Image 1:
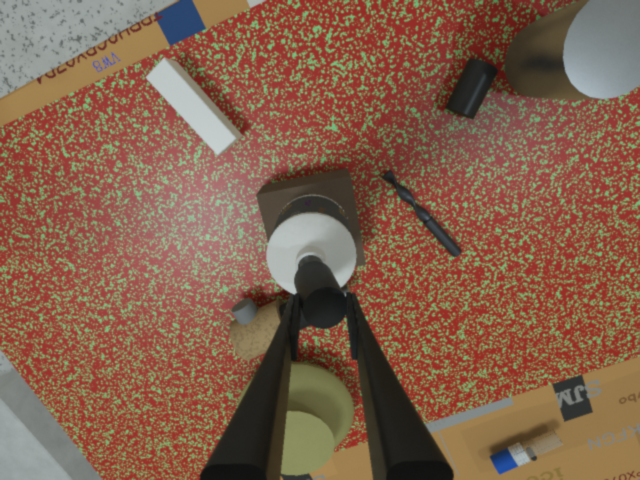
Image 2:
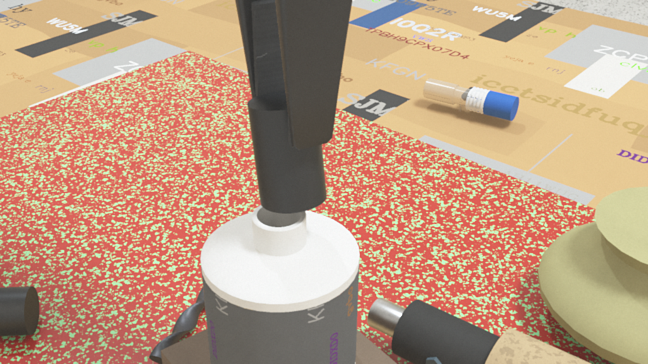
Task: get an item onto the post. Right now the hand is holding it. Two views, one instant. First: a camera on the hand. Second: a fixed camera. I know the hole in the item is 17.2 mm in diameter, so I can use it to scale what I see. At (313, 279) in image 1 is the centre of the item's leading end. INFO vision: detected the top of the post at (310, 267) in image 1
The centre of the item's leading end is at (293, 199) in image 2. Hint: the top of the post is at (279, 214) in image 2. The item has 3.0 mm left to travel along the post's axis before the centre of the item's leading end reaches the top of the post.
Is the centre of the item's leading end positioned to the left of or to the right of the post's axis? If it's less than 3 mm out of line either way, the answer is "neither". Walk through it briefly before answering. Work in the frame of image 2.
Leading end at (293, 199), post at (279, 214)
Gap along the axis ≈ 3.0 mm
Pushed straight on, it lands at (293, 208)
Its miss has a component of 14.9 px to the right
Scale that way ≈ 3.36 px/mm
Offset = 14.9 / 3.36 = 4.4 mm
Answer: Right
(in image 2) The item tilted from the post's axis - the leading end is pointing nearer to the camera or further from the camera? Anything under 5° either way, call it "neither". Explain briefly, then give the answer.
If it were straight, the item would be seen about 57° from end-on
It's seen about 67° from end-on
Its back end leans 67 - 57 = 10° further from the camera, so its leading end points nearer to the camera
Answer: Nearer
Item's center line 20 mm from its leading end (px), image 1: (320, 297)
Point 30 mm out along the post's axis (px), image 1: (309, 294)
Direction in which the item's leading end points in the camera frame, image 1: [-0.18, -0.30, 0.94]
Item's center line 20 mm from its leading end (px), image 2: (286, 136)
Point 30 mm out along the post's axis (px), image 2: (276, 124)
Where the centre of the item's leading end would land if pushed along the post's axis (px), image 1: (313, 277)
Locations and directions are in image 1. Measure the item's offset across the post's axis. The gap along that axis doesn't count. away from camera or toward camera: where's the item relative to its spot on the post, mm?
away from camera, 5.3 mm
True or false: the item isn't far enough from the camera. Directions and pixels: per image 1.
False
